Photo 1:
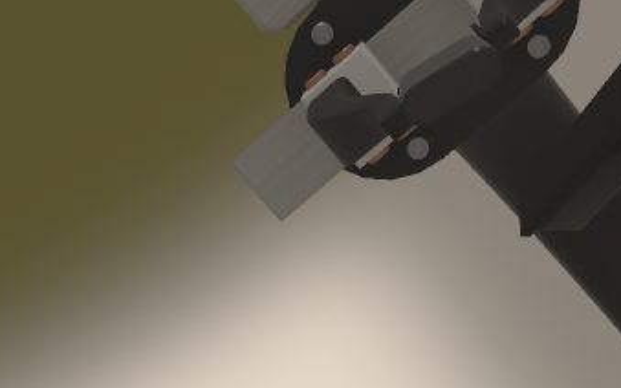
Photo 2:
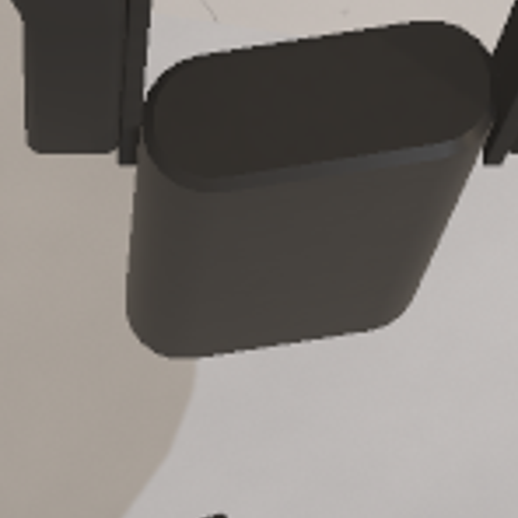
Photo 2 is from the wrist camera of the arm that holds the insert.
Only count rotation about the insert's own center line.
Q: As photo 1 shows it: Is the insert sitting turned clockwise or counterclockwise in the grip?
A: clockwise
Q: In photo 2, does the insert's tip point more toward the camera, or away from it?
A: away
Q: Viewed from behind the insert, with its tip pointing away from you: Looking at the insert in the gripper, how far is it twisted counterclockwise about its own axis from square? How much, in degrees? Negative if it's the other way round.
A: 9
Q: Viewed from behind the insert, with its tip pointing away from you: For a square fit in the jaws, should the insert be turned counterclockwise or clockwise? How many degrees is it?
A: 9° clockwise
